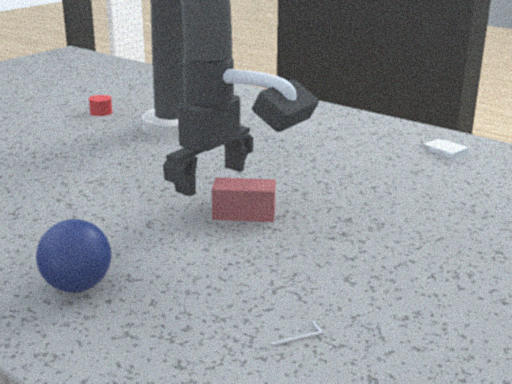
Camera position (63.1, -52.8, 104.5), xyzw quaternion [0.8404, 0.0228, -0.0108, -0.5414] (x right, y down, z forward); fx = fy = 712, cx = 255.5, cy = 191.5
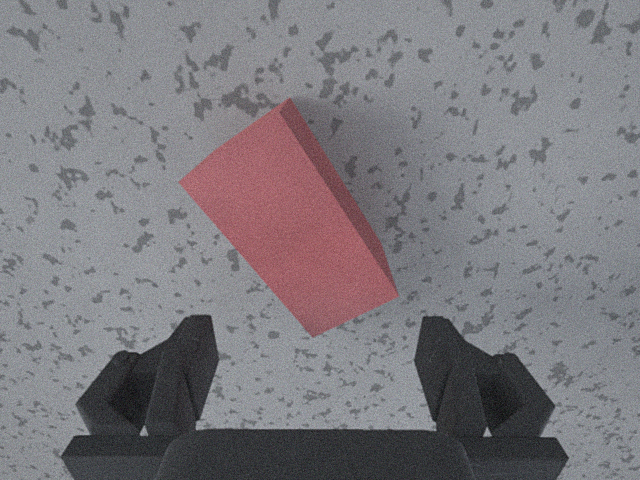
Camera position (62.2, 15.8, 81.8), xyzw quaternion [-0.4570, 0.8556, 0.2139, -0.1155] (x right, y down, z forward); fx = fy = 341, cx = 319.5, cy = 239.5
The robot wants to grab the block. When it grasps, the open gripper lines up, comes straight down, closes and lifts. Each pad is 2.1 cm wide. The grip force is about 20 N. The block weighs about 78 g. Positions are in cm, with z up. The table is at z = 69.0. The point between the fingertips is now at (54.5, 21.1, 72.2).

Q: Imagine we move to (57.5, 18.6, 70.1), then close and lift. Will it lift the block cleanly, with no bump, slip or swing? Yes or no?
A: Yes

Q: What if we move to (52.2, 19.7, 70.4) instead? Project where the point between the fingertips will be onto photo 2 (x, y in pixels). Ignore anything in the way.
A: (372, 327)

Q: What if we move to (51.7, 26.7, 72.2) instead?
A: (249, 428)
